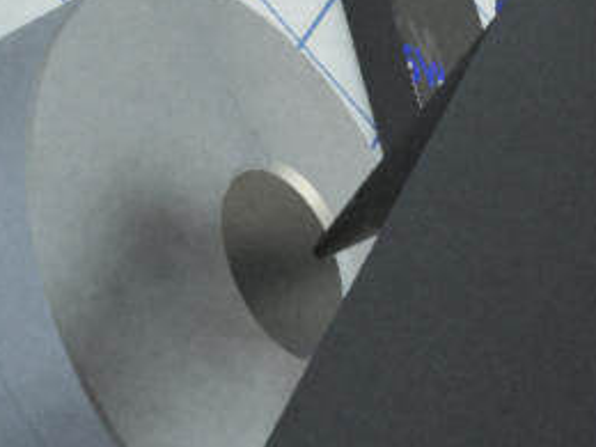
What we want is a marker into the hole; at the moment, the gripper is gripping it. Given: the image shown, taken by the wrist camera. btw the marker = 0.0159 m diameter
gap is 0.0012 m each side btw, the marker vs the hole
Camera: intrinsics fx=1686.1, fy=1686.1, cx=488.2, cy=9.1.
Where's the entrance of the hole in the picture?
(291, 258)
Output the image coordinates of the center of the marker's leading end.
(319, 252)
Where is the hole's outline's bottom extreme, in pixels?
(329, 349)
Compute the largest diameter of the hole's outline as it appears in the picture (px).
197 px
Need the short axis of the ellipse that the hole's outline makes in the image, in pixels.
106 px
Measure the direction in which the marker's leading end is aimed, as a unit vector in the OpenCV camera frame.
[-0.65, 0.55, 0.52]
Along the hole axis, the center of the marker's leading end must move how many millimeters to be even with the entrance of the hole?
2.4 mm
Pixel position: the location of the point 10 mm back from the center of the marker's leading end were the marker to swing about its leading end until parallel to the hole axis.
(406, 215)
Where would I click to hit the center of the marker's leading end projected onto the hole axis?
(311, 249)
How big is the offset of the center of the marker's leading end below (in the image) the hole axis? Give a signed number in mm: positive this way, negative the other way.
0.6
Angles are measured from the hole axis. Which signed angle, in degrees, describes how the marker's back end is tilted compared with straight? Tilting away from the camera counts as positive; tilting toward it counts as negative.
-10.8°
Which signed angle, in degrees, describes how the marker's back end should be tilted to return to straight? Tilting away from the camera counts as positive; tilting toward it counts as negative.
+10.8°
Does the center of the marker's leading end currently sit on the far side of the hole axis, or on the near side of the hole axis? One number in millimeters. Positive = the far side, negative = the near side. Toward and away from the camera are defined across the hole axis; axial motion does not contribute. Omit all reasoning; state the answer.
1.0
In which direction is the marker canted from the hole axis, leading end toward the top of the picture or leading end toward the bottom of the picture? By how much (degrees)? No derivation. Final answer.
down, 11.8°
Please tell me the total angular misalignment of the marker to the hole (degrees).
15.9°
